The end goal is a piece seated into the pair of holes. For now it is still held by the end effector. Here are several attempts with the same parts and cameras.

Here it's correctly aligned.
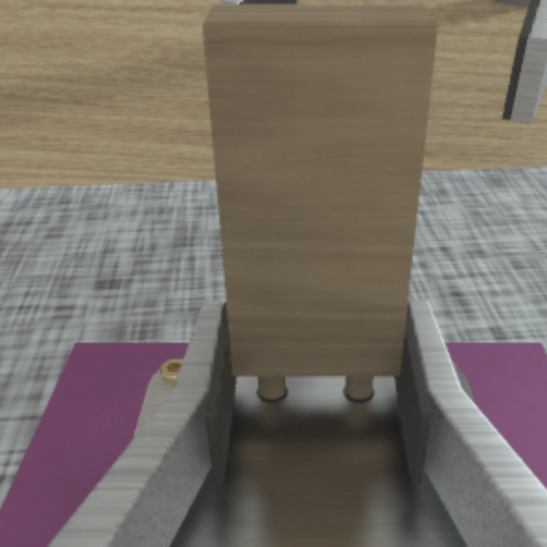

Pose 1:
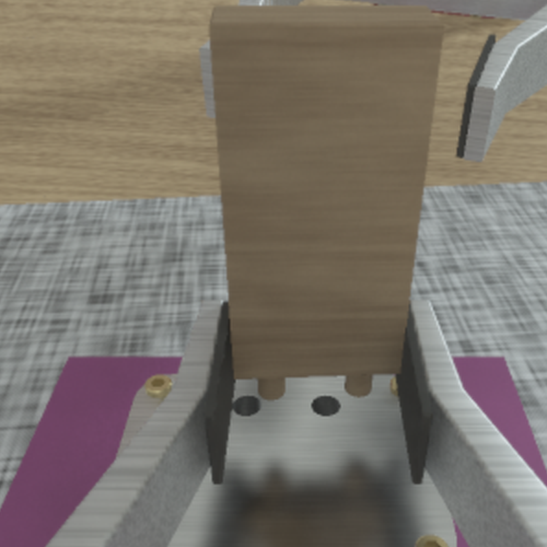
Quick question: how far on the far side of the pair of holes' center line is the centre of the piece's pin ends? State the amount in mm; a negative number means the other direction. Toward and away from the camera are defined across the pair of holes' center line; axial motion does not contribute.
-8.3

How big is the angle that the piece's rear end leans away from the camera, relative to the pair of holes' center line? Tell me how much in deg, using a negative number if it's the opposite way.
-0.4

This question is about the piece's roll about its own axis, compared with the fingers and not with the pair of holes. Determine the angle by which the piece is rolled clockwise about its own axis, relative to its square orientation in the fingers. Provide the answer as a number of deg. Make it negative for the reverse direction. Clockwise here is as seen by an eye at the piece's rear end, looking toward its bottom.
-3.5

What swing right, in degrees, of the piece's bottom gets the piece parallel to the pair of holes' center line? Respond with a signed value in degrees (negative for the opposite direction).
0.6

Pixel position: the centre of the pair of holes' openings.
x=286, y=405

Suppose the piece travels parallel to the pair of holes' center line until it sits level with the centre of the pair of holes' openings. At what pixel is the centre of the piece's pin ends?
x=314, y=430

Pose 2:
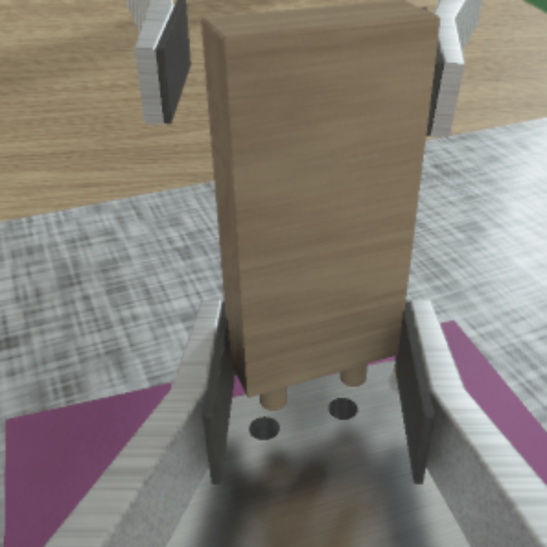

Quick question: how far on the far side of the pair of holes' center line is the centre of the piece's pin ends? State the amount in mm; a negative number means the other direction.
-0.1

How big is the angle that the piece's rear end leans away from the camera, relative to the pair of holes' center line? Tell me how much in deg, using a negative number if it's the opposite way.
0.6

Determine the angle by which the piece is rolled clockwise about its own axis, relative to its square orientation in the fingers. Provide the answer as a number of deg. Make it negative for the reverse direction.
-22.9

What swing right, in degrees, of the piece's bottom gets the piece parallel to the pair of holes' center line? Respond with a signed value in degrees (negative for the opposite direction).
-0.3

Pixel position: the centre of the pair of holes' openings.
x=304, y=418

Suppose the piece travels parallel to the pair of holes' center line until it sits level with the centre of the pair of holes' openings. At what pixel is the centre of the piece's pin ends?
x=313, y=418

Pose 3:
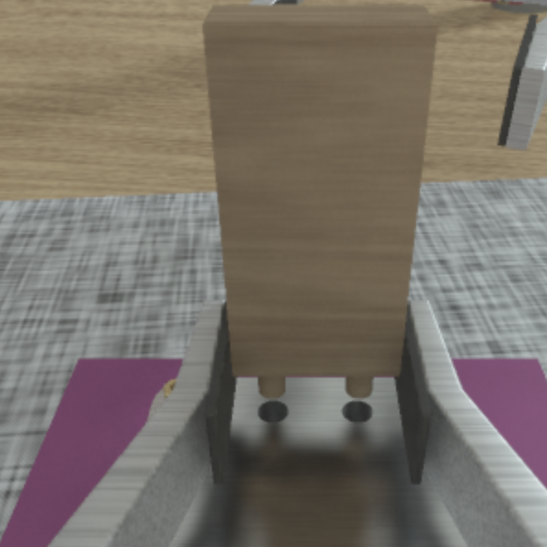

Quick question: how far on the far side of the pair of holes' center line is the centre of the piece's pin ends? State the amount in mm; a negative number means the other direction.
0.2

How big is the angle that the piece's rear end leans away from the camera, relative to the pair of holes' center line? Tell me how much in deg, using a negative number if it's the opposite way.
0.0

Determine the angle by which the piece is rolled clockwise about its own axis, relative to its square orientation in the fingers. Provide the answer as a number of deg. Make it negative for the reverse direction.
0.0

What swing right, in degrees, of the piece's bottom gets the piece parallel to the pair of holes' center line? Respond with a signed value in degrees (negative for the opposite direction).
0.0

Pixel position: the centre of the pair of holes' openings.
x=315, y=411

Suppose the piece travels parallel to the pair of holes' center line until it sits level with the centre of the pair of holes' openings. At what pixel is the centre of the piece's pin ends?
x=315, y=411

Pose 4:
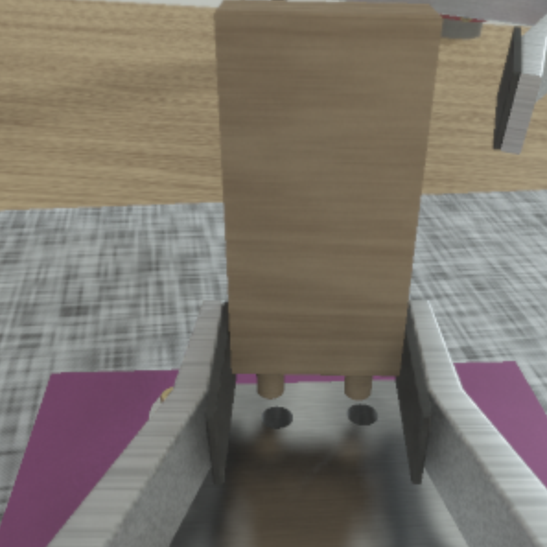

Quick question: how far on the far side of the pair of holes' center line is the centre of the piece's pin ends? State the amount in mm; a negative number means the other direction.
1.5

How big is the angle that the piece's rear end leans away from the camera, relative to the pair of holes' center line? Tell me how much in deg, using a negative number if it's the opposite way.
1.1

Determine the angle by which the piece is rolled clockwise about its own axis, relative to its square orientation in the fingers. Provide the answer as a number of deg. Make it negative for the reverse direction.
-0.1

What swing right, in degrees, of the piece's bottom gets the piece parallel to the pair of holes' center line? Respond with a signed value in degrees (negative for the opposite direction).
-1.8

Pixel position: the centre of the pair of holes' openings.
x=320, y=416

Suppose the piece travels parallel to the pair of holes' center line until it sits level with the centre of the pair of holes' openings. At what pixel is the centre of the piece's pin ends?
x=312, y=410

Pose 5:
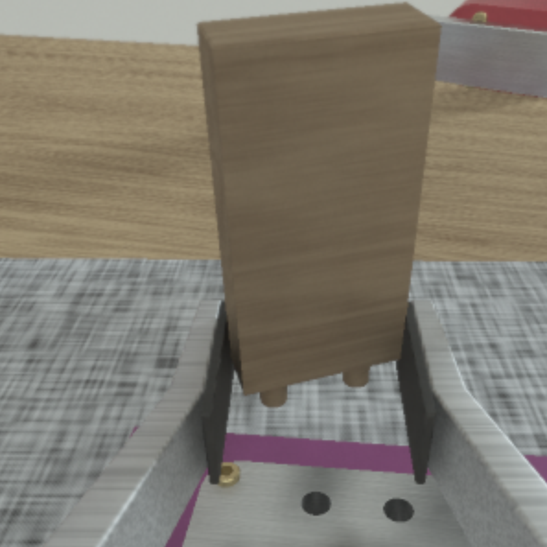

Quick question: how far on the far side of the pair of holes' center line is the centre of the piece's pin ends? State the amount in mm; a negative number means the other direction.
8.6

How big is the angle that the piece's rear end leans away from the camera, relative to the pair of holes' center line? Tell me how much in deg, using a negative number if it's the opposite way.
-7.3

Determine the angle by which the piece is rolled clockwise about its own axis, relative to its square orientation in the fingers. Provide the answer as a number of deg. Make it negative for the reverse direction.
-17.8

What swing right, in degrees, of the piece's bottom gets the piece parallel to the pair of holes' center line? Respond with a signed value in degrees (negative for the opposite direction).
0.0

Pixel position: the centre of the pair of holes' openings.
x=357, y=506

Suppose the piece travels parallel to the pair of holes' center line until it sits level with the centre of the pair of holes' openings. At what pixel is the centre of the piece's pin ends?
x=313, y=476

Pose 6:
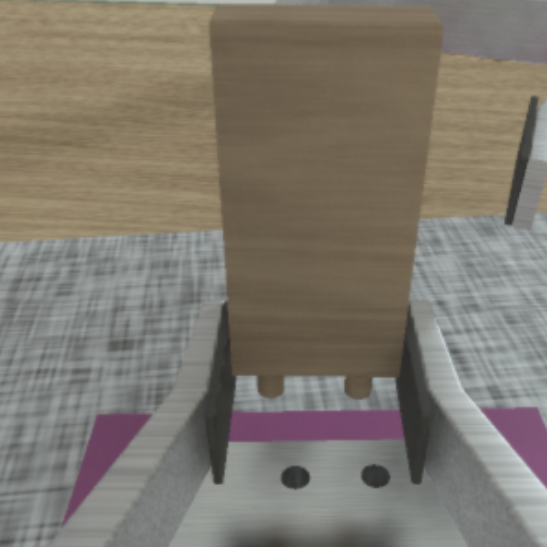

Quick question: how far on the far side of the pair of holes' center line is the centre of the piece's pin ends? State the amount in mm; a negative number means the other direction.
2.9

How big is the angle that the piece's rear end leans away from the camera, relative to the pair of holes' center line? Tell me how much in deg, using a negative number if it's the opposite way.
0.1

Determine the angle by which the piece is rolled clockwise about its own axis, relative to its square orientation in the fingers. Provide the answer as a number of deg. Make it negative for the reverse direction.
0.0

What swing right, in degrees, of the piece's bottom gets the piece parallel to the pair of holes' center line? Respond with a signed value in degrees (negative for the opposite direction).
0.5

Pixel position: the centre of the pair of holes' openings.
x=335, y=476

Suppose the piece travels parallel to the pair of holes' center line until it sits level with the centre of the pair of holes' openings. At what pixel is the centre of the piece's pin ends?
x=313, y=466

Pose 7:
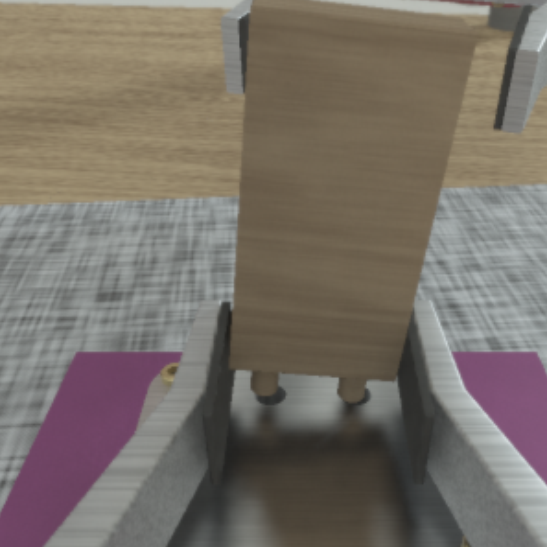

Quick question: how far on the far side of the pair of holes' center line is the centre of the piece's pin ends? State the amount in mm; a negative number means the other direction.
-2.1

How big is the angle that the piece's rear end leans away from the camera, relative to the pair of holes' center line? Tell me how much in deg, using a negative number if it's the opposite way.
0.0

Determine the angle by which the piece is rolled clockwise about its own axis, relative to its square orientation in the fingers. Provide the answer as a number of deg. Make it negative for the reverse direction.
-0.9

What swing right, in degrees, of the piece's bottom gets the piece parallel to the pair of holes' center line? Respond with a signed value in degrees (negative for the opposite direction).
6.3

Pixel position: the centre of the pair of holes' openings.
x=312, y=394

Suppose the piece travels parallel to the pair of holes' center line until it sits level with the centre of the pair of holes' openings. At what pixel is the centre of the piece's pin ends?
x=307, y=400
